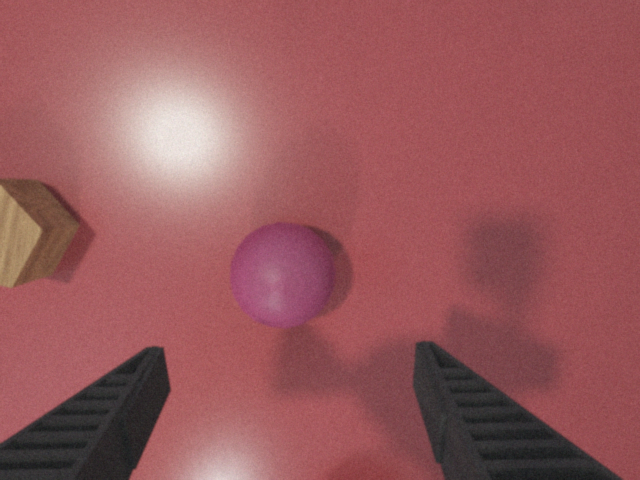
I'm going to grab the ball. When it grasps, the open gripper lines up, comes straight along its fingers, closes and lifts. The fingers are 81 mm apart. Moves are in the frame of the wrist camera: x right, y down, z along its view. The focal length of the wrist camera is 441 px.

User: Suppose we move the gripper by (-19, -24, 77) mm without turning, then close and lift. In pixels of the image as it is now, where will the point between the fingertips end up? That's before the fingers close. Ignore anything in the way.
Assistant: (263, 274)

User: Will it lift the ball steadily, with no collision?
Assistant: Yes
